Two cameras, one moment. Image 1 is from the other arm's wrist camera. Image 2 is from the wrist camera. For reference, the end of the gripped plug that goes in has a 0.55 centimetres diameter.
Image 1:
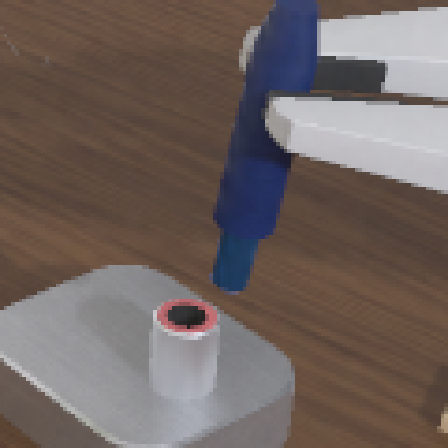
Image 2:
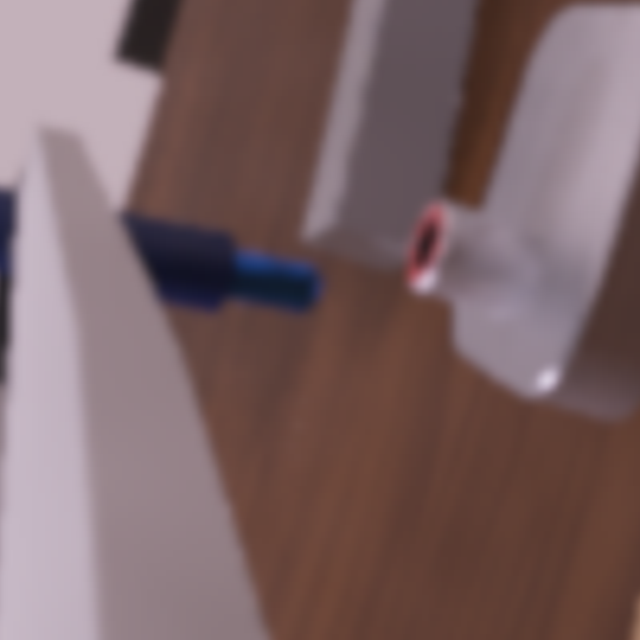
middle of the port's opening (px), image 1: (187, 316)
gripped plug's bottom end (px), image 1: (228, 285)
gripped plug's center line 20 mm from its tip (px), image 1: (257, 167)
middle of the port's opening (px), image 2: (426, 244)
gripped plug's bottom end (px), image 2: (315, 290)
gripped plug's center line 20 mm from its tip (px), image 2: (142, 257)
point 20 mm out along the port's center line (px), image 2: (260, 190)
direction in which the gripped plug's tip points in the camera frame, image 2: [0.97, 0.20, 0.15]
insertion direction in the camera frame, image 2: [0.95, 0.30, 0.07]
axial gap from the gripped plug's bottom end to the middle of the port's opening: 10.4 mm
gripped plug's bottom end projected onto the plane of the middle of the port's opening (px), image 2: (399, 317)
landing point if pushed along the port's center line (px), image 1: (222, 344)
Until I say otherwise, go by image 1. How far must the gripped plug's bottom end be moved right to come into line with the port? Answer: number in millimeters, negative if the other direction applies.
-5.6
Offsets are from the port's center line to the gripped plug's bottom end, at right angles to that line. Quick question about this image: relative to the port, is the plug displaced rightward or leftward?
It's displaced rightward.
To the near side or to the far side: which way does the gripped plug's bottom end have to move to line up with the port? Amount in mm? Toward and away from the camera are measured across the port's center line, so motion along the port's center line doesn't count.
6.6 mm to the far side
